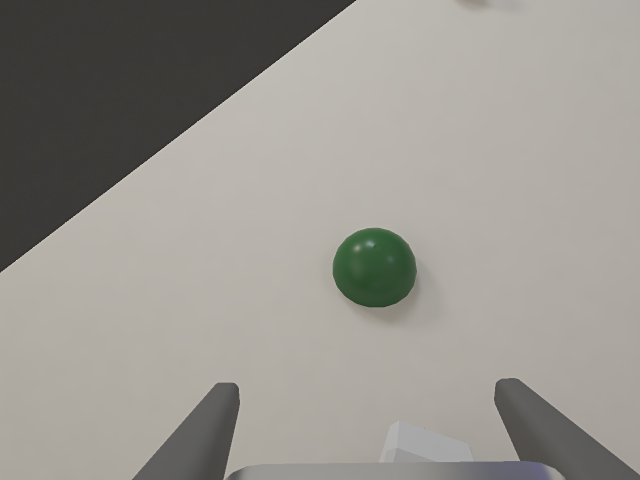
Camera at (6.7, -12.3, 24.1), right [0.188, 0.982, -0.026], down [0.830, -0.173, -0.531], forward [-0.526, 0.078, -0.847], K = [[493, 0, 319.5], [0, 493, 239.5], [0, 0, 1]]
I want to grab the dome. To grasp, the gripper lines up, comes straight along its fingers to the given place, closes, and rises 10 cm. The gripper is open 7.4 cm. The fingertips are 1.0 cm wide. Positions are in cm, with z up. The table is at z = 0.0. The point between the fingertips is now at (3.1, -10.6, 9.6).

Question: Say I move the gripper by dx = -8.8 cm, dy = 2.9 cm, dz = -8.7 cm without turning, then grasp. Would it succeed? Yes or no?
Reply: Yes
